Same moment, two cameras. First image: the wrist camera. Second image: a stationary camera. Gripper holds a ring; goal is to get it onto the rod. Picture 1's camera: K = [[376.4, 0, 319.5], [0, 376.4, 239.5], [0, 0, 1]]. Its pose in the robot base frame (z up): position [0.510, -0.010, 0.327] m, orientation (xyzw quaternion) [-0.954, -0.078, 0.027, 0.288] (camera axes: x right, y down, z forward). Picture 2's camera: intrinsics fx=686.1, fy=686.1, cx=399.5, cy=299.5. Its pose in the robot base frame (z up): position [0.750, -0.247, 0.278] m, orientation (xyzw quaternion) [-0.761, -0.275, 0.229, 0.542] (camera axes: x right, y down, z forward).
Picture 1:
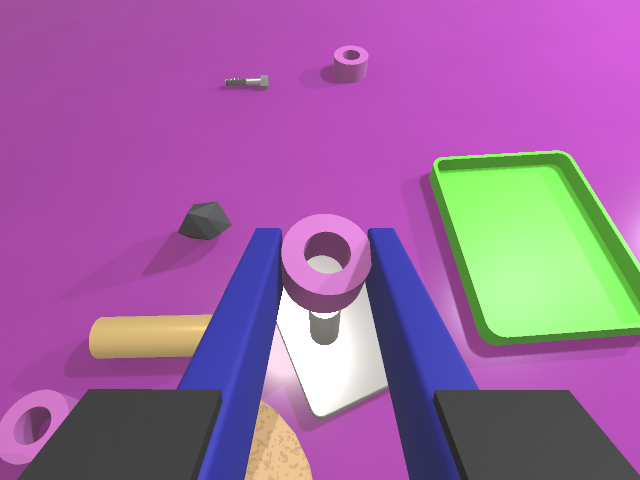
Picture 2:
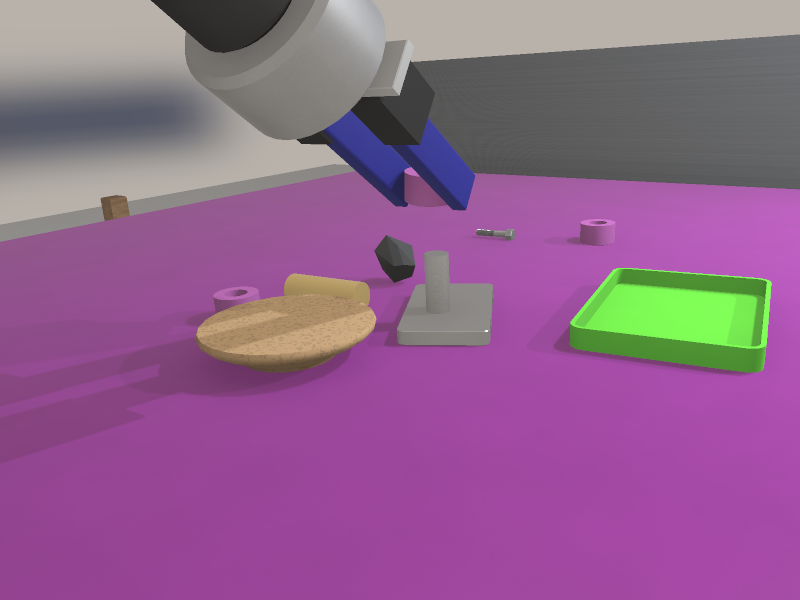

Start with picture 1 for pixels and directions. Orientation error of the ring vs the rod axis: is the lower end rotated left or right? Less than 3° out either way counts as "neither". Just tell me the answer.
Left
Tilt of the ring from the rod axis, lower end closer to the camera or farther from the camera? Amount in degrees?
Farther, 3.7°
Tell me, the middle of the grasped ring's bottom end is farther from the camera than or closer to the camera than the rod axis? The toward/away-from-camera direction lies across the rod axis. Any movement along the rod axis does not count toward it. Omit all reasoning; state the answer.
Closer
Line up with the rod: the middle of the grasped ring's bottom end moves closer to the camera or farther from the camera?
Farther
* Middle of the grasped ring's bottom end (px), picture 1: (322, 274)
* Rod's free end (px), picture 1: (324, 302)
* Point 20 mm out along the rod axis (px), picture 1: (324, 280)
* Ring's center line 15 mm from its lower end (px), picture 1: (326, 254)
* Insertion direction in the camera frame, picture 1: [0.01, 0.55, 0.83]
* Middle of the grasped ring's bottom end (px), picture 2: (429, 200)
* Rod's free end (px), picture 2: (436, 253)
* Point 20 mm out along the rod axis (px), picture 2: (435, 219)
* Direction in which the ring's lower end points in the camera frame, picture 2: [0.01, 0.91, 0.40]
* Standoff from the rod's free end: 32 mm
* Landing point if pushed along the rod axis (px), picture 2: (431, 254)
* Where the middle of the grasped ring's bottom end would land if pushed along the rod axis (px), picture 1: (322, 310)
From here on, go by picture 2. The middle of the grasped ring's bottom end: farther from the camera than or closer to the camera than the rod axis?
Closer
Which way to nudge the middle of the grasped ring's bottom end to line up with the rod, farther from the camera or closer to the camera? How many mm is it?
Farther, 3 mm
